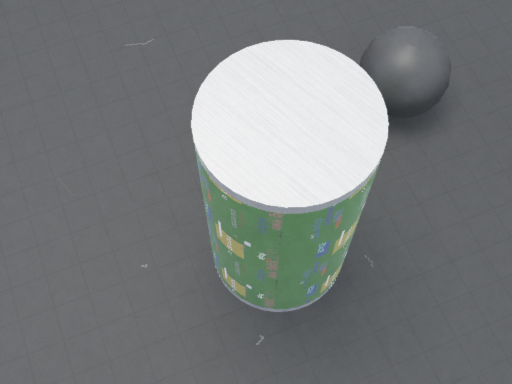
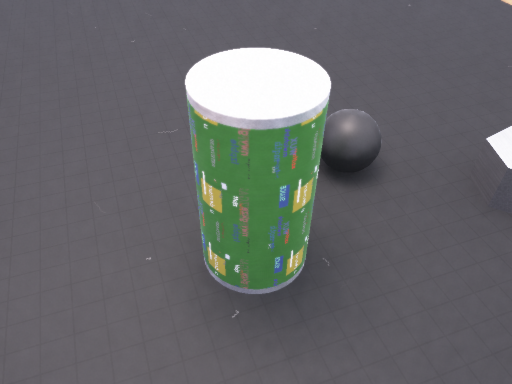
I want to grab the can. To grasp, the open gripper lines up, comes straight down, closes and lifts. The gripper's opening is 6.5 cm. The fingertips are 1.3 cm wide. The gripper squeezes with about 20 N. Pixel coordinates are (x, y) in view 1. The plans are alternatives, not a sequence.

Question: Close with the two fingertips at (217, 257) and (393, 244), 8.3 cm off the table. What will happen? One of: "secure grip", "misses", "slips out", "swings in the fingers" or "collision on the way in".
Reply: slips out

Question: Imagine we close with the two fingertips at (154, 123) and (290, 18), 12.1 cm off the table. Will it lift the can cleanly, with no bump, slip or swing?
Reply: No

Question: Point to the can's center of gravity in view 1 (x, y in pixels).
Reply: (282, 196)
